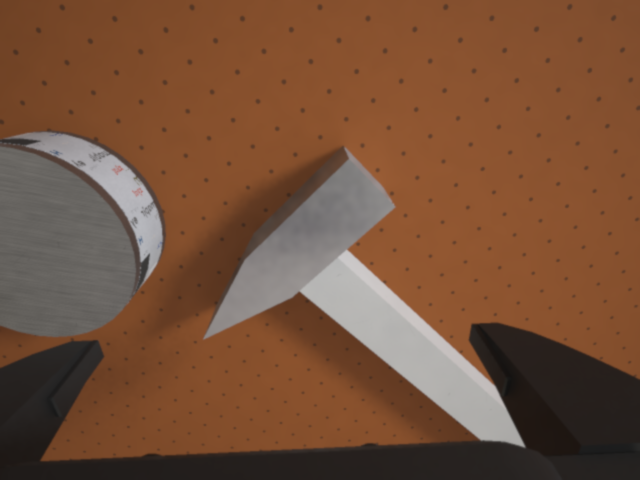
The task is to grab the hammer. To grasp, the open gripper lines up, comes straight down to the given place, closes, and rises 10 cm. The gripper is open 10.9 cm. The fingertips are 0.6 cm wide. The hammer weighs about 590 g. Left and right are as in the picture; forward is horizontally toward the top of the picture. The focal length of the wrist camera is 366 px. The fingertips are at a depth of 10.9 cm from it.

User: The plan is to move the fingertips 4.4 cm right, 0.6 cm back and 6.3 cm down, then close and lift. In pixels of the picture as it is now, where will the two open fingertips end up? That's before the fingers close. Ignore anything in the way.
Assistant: [271, 263] and [506, 253]

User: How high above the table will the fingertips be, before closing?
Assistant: 2.0 cm

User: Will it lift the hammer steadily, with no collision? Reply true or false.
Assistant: false

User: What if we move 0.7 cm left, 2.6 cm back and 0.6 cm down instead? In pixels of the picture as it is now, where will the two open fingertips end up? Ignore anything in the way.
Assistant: [109, 396] and [427, 381]

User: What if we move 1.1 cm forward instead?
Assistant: [92, 318] and [475, 302]

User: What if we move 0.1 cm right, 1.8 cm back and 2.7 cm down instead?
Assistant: [151, 337] and [435, 324]

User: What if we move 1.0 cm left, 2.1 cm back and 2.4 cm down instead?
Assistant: [122, 347] and [408, 335]

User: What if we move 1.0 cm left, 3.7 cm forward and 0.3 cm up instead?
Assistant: [18, 236] and [461, 218]

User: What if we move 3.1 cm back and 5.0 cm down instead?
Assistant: [175, 325] and [414, 314]

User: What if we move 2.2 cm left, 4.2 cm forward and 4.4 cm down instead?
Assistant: [72, 169] and [379, 157]
